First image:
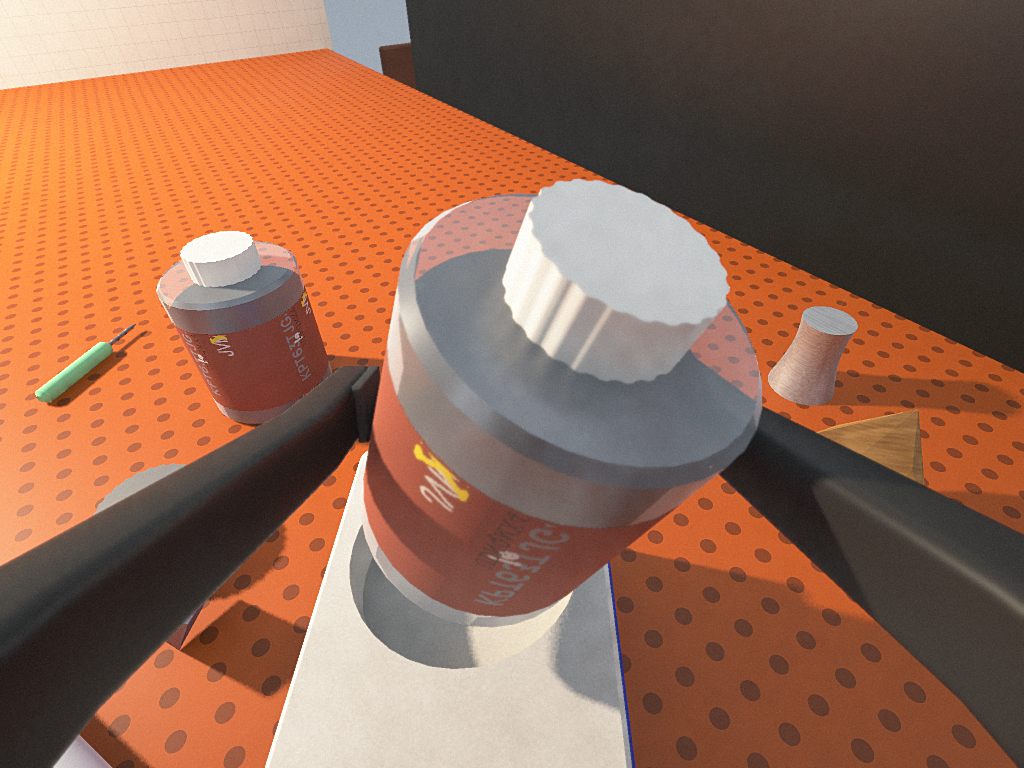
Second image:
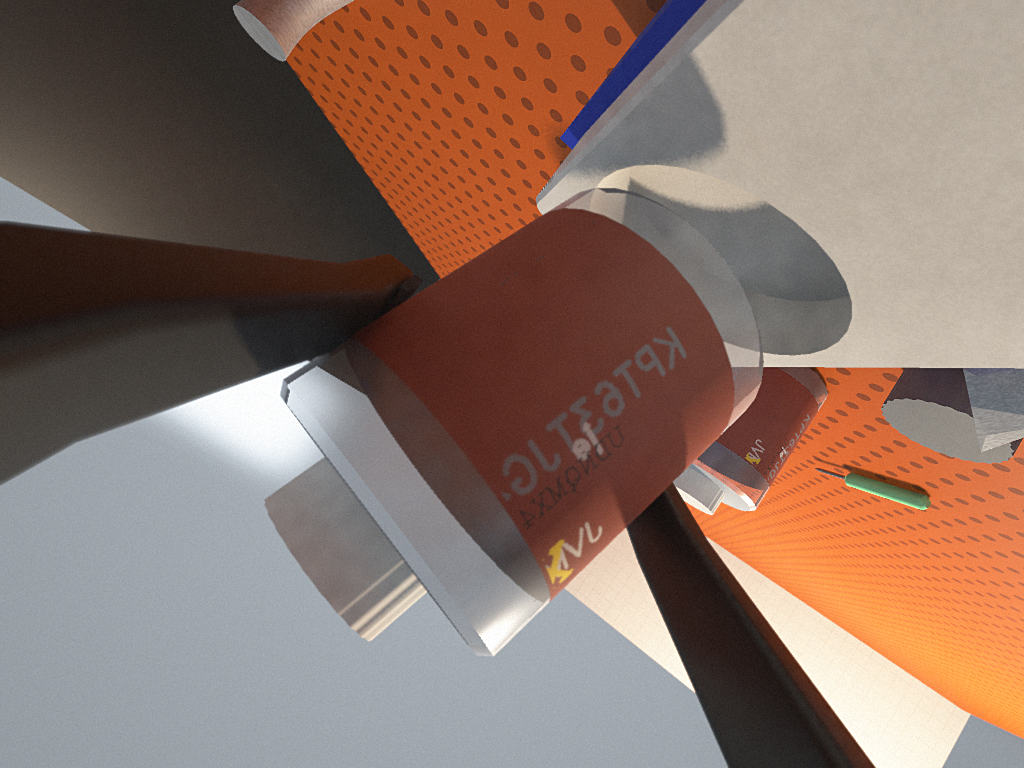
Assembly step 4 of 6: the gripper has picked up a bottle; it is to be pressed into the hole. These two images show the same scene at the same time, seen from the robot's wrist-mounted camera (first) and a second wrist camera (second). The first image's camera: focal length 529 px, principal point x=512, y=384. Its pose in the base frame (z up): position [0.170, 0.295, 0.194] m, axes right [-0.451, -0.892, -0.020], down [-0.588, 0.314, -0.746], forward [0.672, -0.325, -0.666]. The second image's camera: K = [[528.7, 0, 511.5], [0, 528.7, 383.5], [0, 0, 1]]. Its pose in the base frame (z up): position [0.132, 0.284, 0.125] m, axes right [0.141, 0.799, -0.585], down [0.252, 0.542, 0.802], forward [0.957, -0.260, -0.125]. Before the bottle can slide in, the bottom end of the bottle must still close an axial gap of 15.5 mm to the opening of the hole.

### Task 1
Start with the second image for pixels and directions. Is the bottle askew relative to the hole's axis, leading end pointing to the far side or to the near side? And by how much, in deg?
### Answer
Far side, 15°

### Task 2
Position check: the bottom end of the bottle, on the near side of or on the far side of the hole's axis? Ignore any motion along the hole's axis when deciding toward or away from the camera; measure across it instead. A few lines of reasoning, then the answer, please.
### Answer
The second image: leading end at x=644, y=312, hole at x=704, y=271
The first image: leading end at x=481, y=503, hole at x=465, y=547
Let g be the gap along the axis, d the offset away from the second image's camera, and s the offset to the right in the second image
s ≈ -5.9 mm
In the second image it looks 14.2 mm out along the axis: 0.88 g + 0.47 d + 0.01 s = 14.2
In the first image it looks 10.0 mm out along the axis: 0.52 g + 0.84 d - 0.14 s = 10.0
Solving: g = 15.5 mm, d = 1.3 mm
So: Far side

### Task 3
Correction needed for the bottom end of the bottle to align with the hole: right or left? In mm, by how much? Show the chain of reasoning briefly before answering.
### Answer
Leading end at x=644, y=312, hole at x=704, y=271
Gap along the axis ≈ 15.5 mm
Pushed straight in, it lands at x=680, y=260
Its miss has a component of 26.0 px left
Scale that way ≈ 4.41 px/mm
Offset = 26.0 / 4.41 = 5.9 mm
So: Right, 5.9 mm

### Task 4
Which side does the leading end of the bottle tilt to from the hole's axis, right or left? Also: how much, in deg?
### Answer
Right, 14°

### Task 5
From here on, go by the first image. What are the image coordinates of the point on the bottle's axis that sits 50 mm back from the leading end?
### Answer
x=546, y=391

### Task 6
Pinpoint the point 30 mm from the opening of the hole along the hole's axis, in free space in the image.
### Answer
x=455, y=479

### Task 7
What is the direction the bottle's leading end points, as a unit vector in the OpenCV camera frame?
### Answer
[-0.29, 0.60, 0.75]

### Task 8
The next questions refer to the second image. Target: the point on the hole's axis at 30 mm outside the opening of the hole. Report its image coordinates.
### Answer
x=631, y=377

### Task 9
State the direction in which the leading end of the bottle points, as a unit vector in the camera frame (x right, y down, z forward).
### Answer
[0.75, -0.57, 0.34]

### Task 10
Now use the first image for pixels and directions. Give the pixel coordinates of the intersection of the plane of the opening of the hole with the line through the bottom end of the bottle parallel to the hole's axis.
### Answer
x=484, y=536

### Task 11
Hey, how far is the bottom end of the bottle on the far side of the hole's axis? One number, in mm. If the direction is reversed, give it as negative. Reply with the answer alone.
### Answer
+2.5

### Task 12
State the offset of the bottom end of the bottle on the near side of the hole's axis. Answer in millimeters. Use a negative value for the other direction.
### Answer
-2.5
